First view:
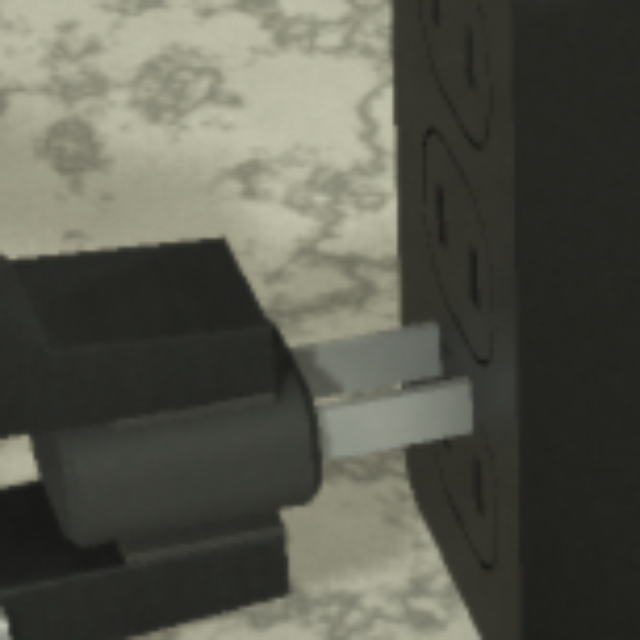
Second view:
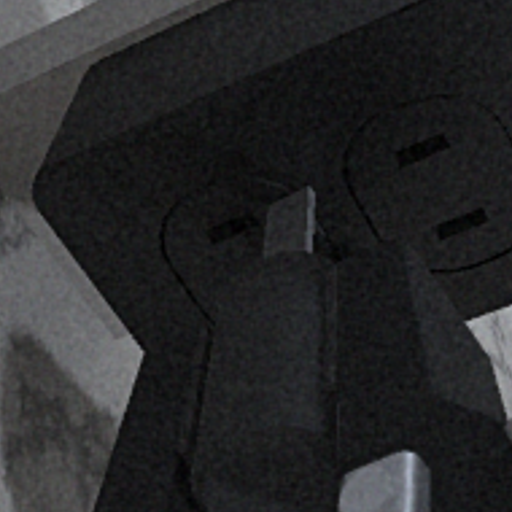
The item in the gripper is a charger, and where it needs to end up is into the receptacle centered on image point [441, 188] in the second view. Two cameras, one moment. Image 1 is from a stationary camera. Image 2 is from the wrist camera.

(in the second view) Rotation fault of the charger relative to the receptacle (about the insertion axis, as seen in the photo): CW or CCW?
CCW

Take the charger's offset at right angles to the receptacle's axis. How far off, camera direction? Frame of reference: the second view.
6.2 mm too far from the camera.

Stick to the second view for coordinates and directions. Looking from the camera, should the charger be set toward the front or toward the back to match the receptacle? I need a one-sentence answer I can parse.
It should be set toward the front.

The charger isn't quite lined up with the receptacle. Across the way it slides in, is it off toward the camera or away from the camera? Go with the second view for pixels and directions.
away

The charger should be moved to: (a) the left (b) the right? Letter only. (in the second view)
b

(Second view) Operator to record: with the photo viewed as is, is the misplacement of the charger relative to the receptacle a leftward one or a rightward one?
Leftward
